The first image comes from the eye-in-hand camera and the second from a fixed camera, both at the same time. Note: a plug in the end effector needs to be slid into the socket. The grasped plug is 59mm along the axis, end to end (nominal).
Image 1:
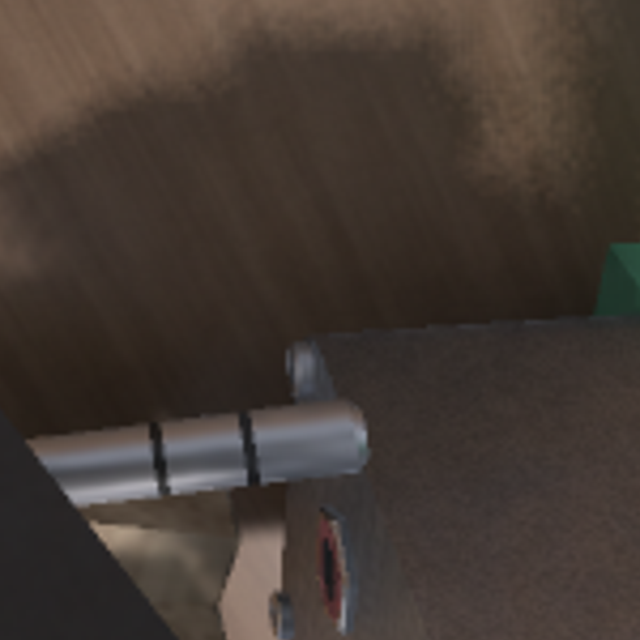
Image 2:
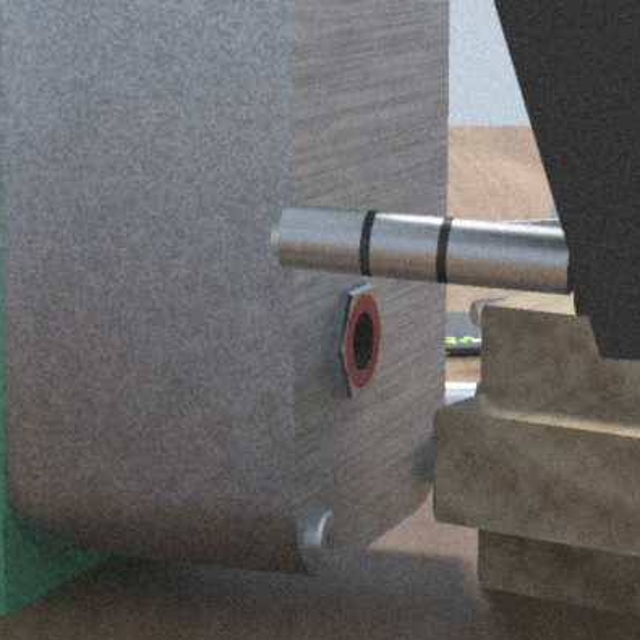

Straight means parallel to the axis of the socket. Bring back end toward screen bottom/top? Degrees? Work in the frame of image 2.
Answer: Toward screen top, 2°
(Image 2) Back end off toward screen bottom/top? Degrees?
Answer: Toward screen bottom, 2°
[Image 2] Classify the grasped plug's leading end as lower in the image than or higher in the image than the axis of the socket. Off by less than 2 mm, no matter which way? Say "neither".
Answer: higher
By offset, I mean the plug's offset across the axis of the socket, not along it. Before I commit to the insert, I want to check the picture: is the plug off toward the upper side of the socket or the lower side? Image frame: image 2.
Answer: It's off toward the upper side in the picture.
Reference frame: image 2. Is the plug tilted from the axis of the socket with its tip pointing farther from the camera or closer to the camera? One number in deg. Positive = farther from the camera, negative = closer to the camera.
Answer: -8
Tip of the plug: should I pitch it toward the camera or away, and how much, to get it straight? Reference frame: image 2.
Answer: Away, 8°
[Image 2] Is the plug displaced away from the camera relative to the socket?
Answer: No
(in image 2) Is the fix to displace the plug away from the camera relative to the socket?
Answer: Yes
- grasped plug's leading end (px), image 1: (363, 433)
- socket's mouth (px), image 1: (328, 569)
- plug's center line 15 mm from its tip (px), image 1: (183, 456)
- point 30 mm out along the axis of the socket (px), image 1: (43, 583)
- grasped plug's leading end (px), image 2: (276, 234)
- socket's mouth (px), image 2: (363, 341)
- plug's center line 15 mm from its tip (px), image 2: (427, 248)
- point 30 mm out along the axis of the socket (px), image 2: (623, 360)
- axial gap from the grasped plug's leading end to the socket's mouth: 3.0 mm
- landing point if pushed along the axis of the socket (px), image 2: (248, 233)
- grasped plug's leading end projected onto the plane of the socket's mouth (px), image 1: (399, 431)
